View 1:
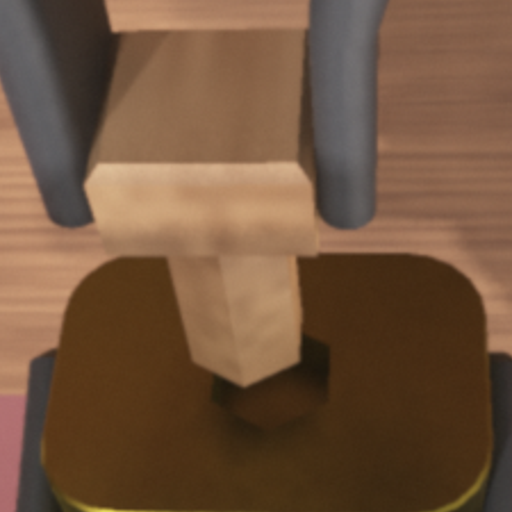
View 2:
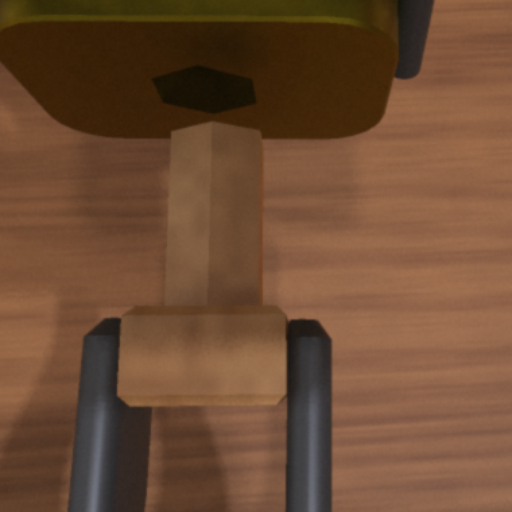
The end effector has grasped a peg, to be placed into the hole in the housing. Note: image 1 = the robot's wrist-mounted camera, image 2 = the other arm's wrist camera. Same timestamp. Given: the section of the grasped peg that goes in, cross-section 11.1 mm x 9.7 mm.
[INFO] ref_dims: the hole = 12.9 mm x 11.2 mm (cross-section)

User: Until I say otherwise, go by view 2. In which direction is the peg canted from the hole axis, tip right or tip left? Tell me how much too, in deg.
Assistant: Left, 1.1°
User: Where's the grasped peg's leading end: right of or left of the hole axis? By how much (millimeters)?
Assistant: Right, 1.7 mm
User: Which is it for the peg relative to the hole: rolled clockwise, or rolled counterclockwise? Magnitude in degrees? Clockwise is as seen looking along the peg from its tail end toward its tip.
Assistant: 0.0°
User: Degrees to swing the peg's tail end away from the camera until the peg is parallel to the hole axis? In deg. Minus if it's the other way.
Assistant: -1.1
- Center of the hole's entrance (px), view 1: [271, 373]
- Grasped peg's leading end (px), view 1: [247, 336]
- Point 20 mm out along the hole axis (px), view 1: [253, 237]
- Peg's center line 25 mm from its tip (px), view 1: [212, 133]
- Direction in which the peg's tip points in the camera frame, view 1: [0.03, 0.51, 0.86]
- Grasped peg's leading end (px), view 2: [219, 139]
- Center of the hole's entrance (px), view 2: [205, 91]
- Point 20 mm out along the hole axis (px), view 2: [197, 262]
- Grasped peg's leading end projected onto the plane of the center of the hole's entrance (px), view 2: [221, 91]
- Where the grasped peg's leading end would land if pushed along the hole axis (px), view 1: [253, 372]
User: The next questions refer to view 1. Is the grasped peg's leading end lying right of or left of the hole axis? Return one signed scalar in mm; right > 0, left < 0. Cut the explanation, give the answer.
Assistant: -1.7
